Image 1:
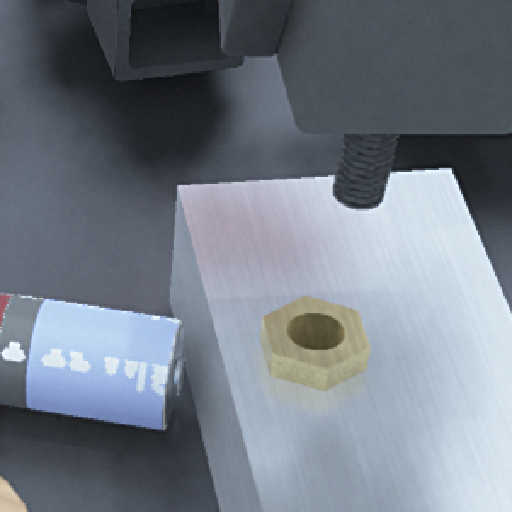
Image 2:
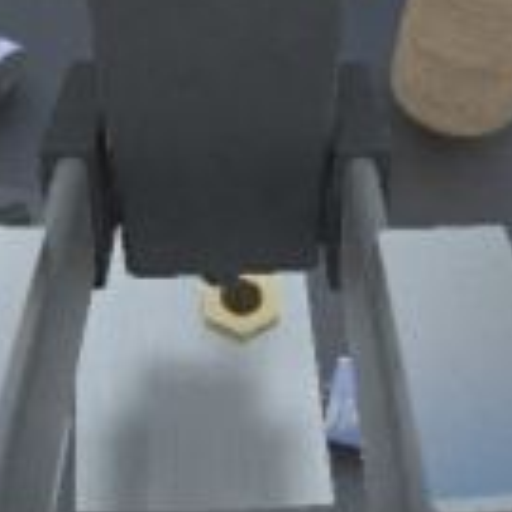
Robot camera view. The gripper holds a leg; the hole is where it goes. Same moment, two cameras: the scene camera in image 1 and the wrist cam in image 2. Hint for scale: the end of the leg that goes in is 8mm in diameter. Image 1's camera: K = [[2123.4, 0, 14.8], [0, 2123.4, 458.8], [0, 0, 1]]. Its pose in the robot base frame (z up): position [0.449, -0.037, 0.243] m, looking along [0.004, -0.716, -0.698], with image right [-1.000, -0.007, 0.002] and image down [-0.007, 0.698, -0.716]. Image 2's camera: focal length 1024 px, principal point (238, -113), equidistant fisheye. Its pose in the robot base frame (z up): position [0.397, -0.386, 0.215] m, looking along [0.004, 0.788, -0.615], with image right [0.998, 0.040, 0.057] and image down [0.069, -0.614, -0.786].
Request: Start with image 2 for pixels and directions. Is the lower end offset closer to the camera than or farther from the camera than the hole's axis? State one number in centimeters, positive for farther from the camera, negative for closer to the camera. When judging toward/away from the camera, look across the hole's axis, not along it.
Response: -0.7
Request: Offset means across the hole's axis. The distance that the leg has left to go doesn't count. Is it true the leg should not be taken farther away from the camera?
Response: No
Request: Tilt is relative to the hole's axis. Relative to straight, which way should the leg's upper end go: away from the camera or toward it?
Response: Its upper end should go toward the camera.
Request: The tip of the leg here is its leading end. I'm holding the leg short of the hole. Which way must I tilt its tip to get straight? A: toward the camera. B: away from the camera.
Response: B
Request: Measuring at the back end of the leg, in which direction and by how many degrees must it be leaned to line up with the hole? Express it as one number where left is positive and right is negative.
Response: -3°
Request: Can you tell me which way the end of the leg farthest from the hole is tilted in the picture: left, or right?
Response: Left
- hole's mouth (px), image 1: (316, 331)
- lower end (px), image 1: (357, 194)
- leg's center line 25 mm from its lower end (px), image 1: (389, 54)
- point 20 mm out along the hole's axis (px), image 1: (329, 228)
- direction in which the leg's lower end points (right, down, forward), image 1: [-0.06, 0.69, 0.72]
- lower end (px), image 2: (221, 271)
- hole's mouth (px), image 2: (241, 297)
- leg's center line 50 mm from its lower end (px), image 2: (216, 89)
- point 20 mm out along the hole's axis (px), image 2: (247, 246)
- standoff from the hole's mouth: 2.1 cm
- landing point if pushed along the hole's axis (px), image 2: (216, 323)
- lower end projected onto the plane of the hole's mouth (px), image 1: (342, 304)
